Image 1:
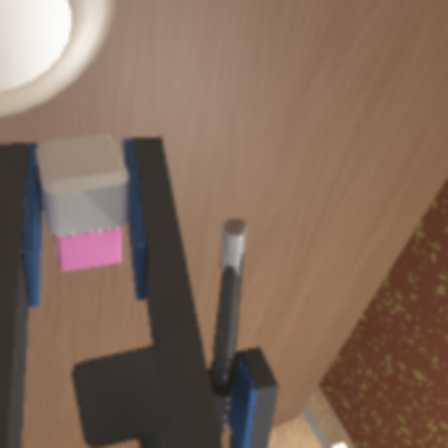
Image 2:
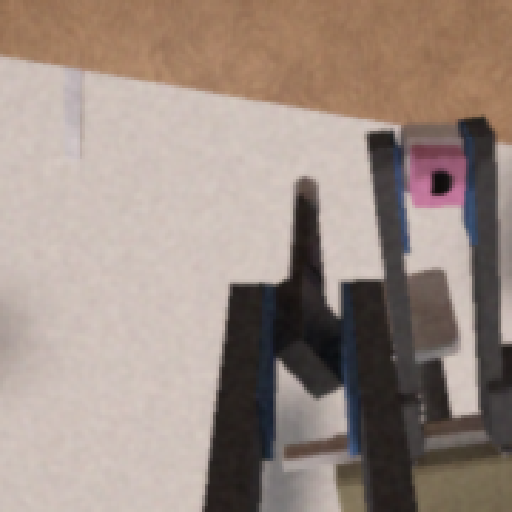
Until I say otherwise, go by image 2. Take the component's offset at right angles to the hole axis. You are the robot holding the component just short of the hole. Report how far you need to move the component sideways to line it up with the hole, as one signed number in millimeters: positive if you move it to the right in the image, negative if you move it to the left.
+33.8 mm
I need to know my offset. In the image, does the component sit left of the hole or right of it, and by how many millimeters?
Left of it, 33.8 mm
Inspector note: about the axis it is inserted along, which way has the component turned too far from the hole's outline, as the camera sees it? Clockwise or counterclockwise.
counterclockwise
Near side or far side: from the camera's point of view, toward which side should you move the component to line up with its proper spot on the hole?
Far side
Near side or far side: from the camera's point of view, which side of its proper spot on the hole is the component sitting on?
Near side
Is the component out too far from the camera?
No
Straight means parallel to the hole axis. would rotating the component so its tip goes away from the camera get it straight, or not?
yes
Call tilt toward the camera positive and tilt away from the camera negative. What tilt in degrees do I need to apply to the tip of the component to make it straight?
-4°
